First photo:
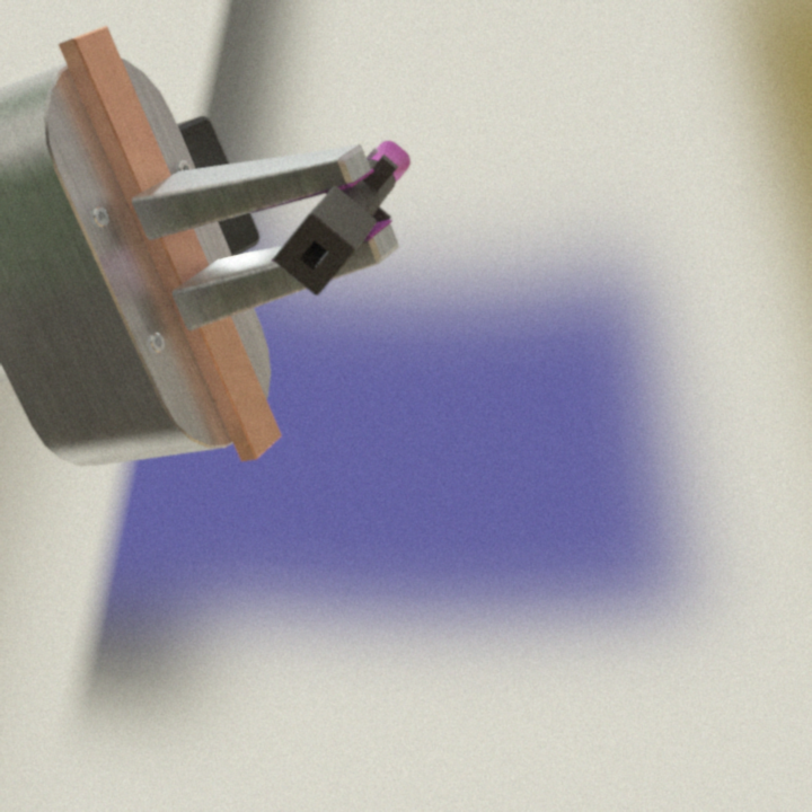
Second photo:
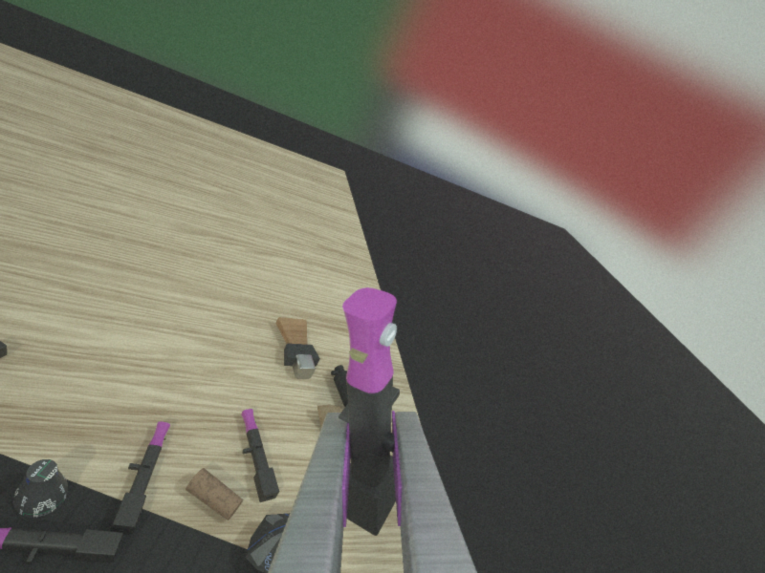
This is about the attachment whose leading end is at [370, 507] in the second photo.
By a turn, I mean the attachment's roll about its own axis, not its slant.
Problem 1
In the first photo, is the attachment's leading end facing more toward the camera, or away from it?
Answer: toward
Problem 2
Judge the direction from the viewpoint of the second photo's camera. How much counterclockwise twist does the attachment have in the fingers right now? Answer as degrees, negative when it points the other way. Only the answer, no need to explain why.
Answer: -31
